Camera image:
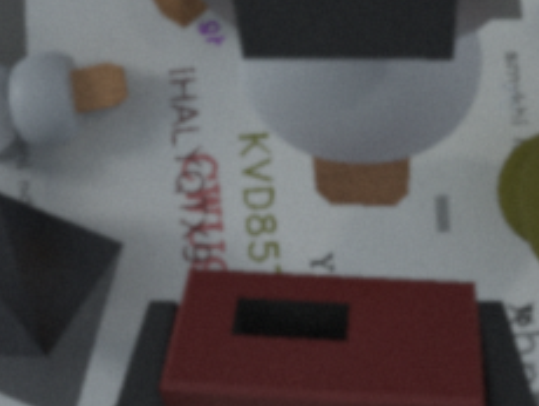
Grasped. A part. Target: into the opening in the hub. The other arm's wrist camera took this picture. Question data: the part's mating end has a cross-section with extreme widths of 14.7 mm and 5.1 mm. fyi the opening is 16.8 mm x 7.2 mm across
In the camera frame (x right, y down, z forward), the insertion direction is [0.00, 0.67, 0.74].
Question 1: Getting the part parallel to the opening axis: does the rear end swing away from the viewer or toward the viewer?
away

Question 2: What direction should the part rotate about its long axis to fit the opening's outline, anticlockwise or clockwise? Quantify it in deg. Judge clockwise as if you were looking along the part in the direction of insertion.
anticlockwise, 1°

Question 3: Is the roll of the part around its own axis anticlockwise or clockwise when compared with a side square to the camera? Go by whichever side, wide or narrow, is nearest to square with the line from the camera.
clockwise

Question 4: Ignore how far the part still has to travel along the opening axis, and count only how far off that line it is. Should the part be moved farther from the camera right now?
No

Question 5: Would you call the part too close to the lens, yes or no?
No

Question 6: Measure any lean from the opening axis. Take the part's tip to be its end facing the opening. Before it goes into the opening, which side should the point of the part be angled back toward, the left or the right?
It should be angled back toward the left.
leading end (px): (363, 197)
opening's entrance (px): (291, 318)
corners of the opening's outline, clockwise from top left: (237, 297), (350, 302), (347, 341), (230, 335)
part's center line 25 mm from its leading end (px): (360, 85)
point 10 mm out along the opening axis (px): (288, 272)
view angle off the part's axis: 39°
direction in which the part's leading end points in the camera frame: [0.05, 0.55, 0.84]
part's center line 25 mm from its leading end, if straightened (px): (368, 68)
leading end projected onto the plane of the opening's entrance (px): (362, 206)
